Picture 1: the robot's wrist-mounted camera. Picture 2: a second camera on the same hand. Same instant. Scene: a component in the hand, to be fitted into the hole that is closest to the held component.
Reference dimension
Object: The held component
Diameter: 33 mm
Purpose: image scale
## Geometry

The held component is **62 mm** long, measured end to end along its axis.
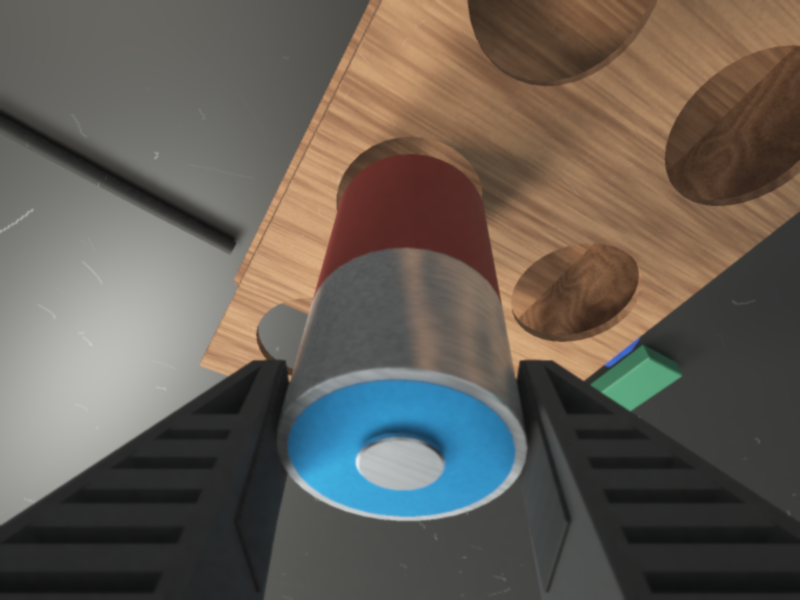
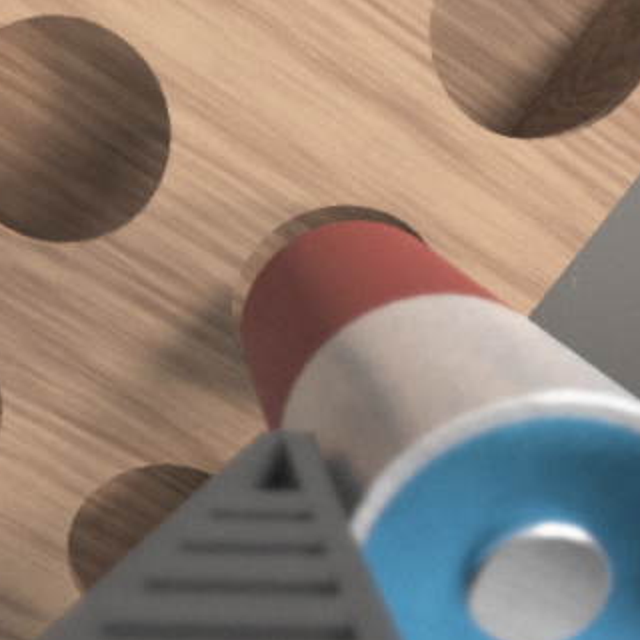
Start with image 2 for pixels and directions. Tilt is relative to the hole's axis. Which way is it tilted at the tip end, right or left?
left

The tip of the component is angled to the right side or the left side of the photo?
It is angled to the left side.

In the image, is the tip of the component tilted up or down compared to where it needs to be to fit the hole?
up
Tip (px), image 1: [411, 224]
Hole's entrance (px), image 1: [410, 208]
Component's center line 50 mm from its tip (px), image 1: [403, 394]
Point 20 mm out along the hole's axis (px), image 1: [410, 258]
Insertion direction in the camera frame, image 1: [0.00, -0.66, 0.75]
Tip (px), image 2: [347, 325]
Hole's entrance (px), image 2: [338, 311]
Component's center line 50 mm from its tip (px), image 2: [479, 506]
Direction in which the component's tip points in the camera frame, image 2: [-0.03, -0.31, 0.95]
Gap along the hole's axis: 7 mm
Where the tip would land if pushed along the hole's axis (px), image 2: [337, 312]
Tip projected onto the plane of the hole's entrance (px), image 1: [410, 207]

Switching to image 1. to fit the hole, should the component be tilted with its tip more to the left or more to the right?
left
